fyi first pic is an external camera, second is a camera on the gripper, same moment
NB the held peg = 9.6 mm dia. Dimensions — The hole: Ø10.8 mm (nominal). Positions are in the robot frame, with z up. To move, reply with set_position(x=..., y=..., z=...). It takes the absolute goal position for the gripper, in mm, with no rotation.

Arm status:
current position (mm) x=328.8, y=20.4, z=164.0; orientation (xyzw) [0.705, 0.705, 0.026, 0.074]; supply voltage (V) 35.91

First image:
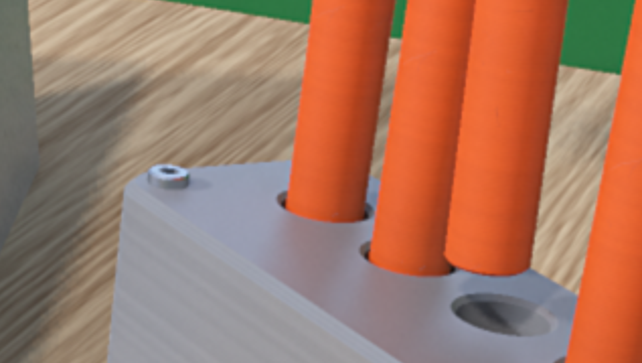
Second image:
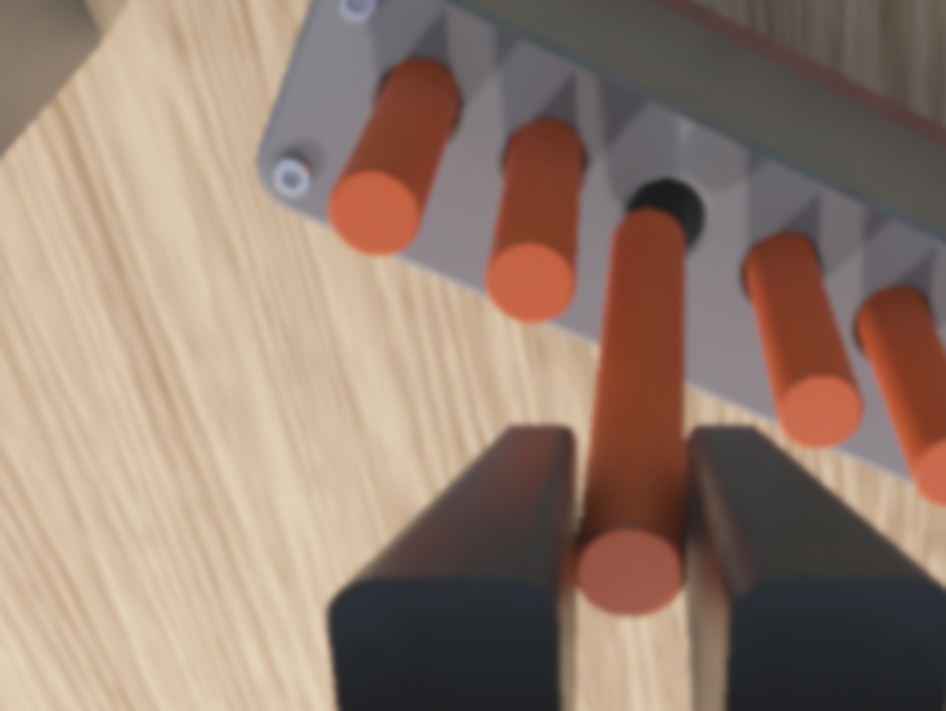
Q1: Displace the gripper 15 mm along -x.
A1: set_position(x=313.8, y=20.4, z=164.0)
